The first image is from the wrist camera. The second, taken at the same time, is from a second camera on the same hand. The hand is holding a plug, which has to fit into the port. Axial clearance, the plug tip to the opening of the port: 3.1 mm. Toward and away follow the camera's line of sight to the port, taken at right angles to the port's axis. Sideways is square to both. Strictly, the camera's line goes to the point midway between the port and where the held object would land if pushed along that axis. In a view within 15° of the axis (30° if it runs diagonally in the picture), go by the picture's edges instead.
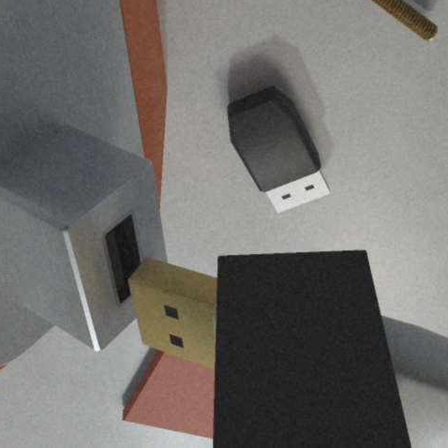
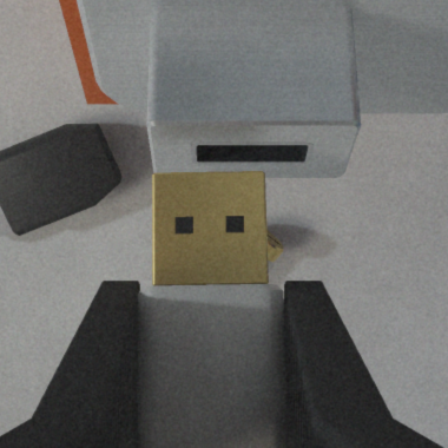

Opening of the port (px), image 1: (125, 260)
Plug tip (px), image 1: (143, 300)
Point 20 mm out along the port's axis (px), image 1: (256, 329)
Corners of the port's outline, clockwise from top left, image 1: (104, 234), (131, 212), (144, 282), (119, 304)
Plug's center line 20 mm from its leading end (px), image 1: (290, 348)
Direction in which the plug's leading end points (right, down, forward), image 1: [-0.91, -0.23, 0.36]
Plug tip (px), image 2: (208, 175)
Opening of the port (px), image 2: (251, 153)
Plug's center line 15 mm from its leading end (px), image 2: (211, 316)
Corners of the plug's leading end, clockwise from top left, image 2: (152, 172), (265, 170), (263, 178), (154, 180)
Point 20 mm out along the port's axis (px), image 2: (255, 333)
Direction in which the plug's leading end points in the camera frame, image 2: [-0.02, -0.97, 0.25]
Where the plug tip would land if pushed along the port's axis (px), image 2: (208, 149)
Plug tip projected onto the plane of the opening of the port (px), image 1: (125, 290)
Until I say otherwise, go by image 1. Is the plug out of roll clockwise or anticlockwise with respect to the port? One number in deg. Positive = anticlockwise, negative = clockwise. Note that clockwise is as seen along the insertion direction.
0
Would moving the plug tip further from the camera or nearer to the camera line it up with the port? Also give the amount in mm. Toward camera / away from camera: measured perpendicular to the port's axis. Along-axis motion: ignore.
Nearer, 3.5 mm
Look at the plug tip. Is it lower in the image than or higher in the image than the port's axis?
Lower
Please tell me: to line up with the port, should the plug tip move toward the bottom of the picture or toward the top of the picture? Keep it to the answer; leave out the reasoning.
Up
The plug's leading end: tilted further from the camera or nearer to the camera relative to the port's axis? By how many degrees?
Nearer, 5 degrees
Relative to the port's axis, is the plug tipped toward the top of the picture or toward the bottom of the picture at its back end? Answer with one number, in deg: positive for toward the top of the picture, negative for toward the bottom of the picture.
10
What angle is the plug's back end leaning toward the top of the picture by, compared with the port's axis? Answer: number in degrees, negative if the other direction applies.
10
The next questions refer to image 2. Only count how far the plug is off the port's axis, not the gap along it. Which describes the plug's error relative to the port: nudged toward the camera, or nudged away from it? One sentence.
It's nudged toward the camera.
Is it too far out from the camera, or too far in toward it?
Too far in toward the camera, 1.1 mm.
